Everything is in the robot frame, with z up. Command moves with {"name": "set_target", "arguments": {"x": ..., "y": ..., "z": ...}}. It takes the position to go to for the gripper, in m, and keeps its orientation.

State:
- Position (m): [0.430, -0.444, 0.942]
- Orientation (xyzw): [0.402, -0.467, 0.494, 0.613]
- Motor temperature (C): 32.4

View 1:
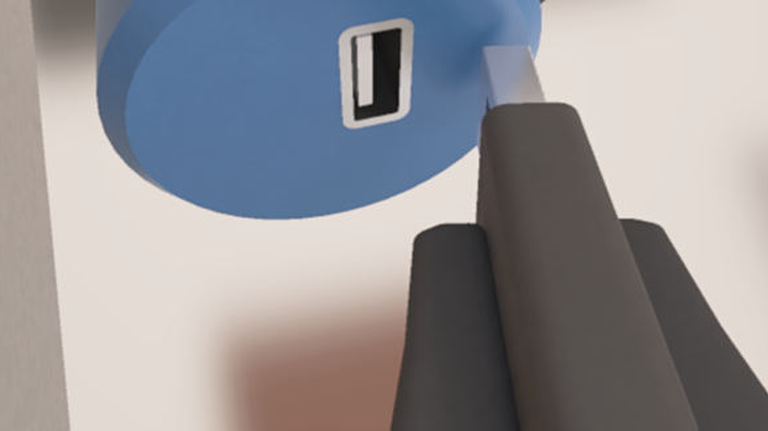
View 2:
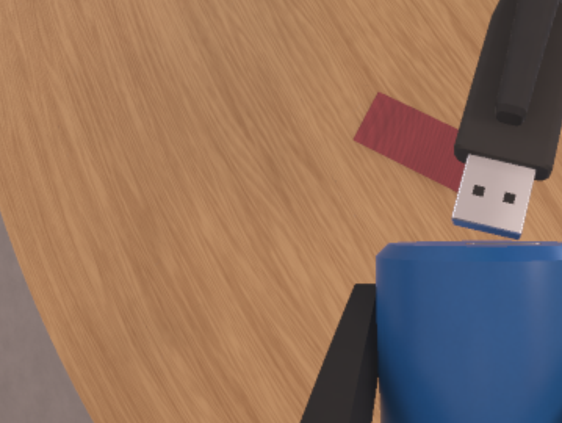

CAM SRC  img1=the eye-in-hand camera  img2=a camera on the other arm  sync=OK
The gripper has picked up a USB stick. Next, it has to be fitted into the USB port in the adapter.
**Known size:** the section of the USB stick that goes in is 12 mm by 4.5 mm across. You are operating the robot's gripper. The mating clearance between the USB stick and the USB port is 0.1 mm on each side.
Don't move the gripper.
{"name": "set_target", "arguments": {"x": 0.430, "y": -0.444, "z": 0.942}}

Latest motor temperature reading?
32.4 C
